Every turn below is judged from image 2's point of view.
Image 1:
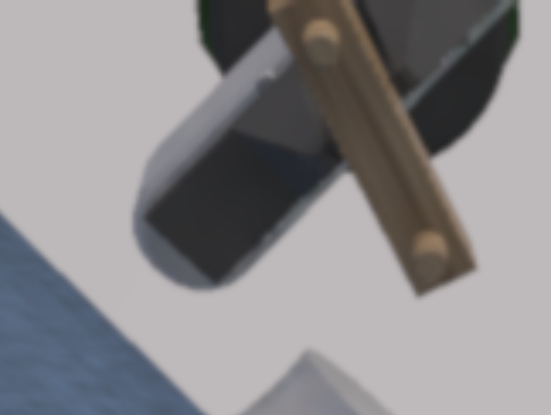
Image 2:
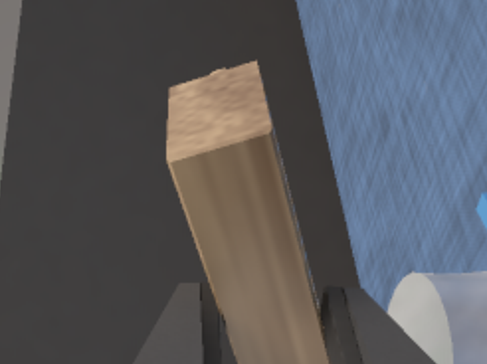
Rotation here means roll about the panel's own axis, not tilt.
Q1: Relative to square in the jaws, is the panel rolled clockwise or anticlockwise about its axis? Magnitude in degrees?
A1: Anticlockwise, 19.5 deg

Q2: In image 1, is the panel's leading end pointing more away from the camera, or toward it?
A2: Toward

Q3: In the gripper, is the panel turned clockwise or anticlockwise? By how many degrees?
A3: Anticlockwise, 19.5 deg
